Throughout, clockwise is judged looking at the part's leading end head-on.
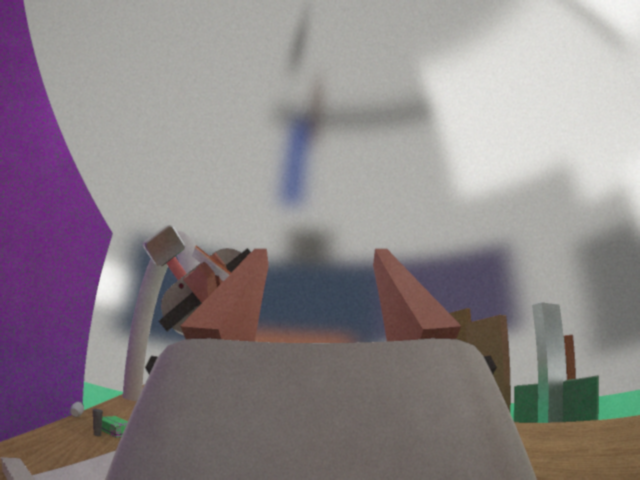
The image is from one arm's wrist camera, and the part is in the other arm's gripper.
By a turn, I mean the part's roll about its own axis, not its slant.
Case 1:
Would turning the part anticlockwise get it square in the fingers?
no

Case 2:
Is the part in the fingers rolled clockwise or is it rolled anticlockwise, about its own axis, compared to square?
anticlockwise
